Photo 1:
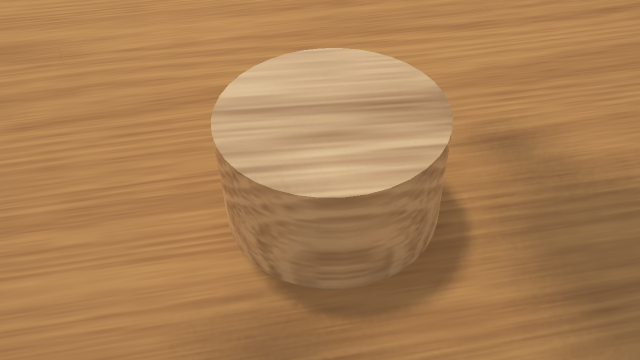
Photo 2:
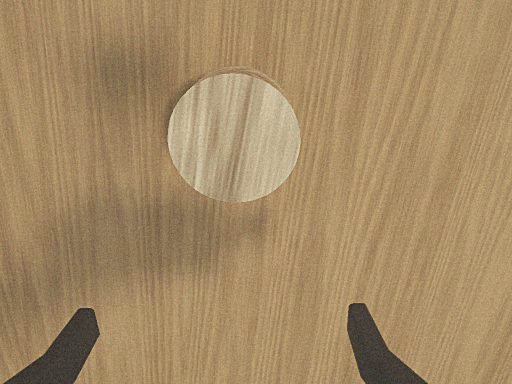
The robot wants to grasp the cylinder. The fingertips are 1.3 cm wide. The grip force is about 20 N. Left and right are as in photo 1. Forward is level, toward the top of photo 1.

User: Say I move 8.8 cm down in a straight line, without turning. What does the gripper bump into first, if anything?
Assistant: Nothing
